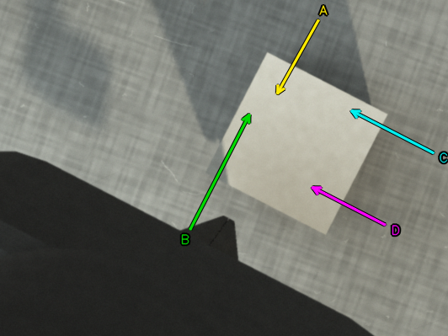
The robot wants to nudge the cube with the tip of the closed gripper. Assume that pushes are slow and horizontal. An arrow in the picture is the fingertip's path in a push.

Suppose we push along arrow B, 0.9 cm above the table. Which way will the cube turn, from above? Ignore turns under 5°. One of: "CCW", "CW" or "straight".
CW
